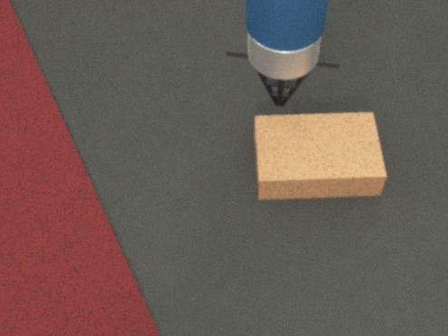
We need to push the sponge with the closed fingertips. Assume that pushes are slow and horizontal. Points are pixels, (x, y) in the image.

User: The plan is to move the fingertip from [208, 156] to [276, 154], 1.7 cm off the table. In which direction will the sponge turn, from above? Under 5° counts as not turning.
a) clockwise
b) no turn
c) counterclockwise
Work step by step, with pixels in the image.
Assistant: In the image, it goes mostly right.
The center of mass is at [316, 155].
The push's line passes through the center of mass.
Pushing right, through the center of mass, slides it with almost no turn.
Answer: b
